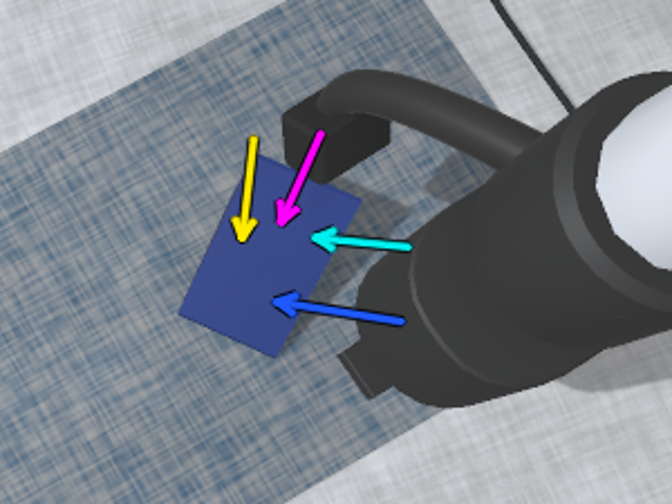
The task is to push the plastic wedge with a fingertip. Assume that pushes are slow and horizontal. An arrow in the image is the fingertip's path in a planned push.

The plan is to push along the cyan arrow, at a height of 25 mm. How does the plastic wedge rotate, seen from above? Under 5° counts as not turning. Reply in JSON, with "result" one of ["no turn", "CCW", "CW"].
{"result": "no turn"}
